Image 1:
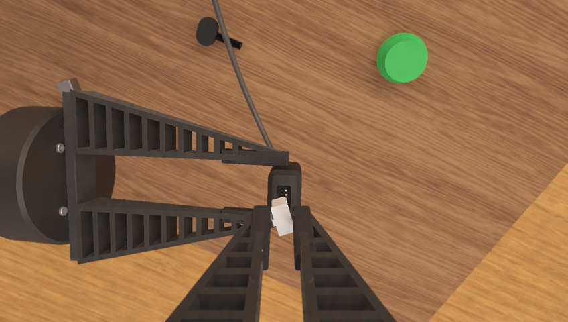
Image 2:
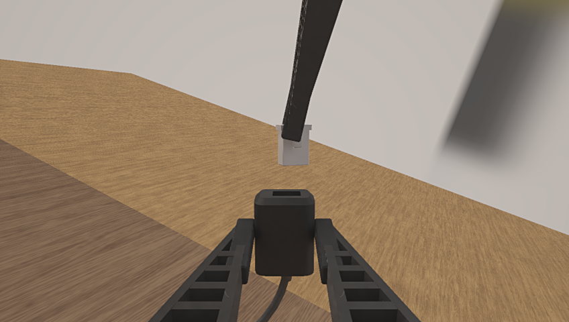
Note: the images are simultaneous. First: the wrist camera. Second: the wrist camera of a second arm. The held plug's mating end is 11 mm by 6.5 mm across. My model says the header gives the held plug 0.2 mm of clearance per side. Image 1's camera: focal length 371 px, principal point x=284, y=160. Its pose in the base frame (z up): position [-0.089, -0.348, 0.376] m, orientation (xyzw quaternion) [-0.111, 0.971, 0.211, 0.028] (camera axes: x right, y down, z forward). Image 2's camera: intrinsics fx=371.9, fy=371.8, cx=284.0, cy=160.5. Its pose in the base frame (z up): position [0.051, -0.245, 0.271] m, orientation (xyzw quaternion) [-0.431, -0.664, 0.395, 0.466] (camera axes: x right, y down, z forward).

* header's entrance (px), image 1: x=283, y=197
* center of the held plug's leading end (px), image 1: x=281, y=209
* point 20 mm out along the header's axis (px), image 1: x=281, y=208
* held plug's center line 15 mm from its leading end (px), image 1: x=283, y=219
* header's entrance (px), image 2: x=286, y=193
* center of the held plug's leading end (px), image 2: x=293, y=164
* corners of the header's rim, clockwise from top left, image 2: x=272, y=191, x=300, y=191, x=300, y=196, x=272, y=196
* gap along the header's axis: 0.0121 m
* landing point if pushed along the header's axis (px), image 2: x=293, y=193
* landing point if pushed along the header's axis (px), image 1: x=282, y=202
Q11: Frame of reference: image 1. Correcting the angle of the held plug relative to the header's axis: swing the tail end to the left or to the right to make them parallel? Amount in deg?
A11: left, 5°
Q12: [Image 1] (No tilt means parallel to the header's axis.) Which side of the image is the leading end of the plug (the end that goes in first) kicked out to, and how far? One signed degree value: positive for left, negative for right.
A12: 5°
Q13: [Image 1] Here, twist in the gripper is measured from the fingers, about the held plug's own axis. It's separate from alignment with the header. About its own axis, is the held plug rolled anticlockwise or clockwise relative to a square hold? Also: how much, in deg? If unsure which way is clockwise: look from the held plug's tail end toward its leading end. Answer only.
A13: anticlockwise, 17°
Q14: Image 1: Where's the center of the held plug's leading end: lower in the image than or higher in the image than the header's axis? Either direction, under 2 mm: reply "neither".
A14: lower
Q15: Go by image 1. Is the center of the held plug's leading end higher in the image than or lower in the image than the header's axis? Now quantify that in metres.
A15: lower, 0.0027 m
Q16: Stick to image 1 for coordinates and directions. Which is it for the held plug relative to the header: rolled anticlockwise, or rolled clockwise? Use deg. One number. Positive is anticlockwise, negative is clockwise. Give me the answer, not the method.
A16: 18
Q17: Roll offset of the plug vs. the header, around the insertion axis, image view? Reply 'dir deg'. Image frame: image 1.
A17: ccw 18
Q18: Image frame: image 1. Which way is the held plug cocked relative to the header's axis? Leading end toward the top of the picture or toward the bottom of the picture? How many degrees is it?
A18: 0°
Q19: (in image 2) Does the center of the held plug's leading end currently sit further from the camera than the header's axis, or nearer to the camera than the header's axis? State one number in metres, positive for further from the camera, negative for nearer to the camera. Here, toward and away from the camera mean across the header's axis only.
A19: -0.0003
